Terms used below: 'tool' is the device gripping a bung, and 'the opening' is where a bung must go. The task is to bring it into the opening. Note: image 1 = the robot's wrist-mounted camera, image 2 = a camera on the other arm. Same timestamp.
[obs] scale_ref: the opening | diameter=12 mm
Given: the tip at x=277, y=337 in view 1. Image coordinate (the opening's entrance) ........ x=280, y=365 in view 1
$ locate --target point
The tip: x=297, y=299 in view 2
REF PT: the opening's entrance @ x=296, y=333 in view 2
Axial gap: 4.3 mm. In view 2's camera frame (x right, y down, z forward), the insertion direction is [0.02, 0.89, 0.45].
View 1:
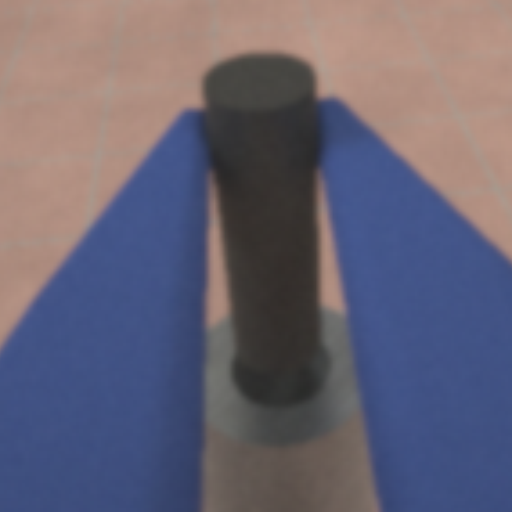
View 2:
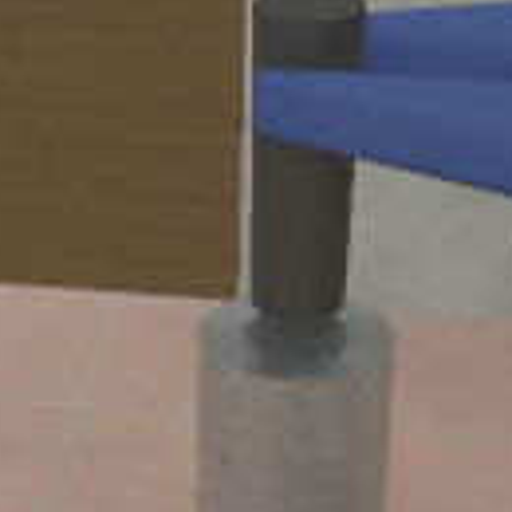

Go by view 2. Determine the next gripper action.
It's lined up and straight, so push it straight in.
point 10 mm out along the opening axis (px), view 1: x=276, y=300
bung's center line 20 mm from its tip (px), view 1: x=267, y=197
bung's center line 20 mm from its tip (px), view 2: x=304, y=131
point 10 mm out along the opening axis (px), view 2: x=300, y=252
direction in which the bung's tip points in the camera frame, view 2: [0.02, 0.89, 0.45]
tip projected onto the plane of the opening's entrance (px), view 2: x=296, y=333
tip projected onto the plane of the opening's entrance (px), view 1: x=279, y=365
